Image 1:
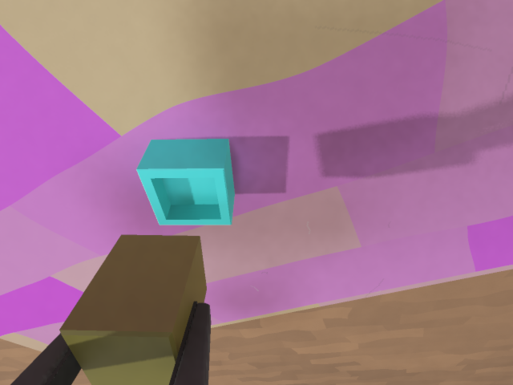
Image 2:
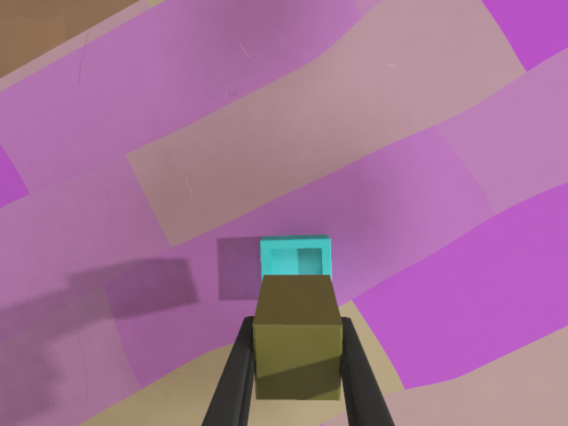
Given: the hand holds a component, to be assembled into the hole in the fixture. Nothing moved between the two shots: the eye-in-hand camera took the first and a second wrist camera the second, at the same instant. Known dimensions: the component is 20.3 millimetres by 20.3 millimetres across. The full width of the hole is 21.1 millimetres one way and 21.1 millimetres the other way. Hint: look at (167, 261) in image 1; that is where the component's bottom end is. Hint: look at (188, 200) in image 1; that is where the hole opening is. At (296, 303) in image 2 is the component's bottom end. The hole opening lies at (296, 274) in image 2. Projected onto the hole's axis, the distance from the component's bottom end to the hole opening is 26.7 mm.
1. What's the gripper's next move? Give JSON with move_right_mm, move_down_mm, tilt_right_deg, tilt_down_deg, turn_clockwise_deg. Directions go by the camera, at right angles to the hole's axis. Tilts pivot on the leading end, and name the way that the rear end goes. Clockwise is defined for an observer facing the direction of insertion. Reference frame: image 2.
{"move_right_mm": -0.2, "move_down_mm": -3.1, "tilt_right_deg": 0, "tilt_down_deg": -12, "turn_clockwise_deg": -1}
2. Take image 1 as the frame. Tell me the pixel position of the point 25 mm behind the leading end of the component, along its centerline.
(131, 354)
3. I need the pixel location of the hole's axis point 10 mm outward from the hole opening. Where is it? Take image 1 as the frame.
(182, 222)
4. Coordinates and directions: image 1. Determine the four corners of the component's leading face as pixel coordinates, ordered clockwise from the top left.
(125, 234), (198, 236), (205, 285), (140, 284)
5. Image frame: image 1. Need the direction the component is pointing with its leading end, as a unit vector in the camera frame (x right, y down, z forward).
[0.02, -0.52, 0.86]
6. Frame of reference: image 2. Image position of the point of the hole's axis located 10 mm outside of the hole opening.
(296, 280)
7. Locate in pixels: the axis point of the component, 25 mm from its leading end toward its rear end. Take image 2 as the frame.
(297, 359)
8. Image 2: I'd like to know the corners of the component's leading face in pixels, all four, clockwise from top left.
(265, 275), (327, 275), (326, 330), (267, 330)
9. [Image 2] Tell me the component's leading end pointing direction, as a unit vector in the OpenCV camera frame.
[0.03, -0.22, 0.97]
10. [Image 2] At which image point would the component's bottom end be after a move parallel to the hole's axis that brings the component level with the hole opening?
(296, 282)
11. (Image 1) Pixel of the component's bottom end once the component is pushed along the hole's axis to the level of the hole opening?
(186, 193)
